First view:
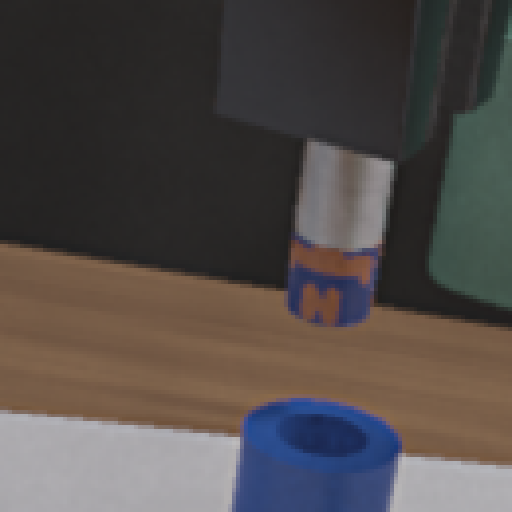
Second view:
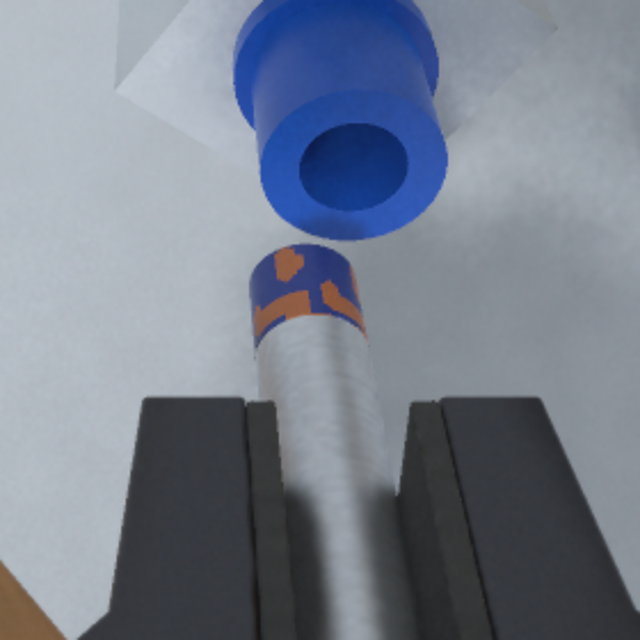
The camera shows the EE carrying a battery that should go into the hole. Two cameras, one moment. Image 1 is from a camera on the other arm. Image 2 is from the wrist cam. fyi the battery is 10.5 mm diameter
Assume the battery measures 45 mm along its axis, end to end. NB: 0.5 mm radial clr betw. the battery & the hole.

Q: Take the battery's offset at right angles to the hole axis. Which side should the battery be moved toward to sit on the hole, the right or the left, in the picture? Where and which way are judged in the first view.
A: right
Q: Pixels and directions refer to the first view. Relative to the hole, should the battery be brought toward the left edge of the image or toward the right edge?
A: It should be brought toward the right edge.
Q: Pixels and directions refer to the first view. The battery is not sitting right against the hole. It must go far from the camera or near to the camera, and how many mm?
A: Near to the camera, by 7.3 mm.
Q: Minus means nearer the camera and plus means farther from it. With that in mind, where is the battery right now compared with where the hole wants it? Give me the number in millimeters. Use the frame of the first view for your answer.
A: +7.3 mm
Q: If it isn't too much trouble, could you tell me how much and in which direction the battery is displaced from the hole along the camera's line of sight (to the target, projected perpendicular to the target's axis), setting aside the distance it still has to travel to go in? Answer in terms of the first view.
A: 7.3 mm away from the camera
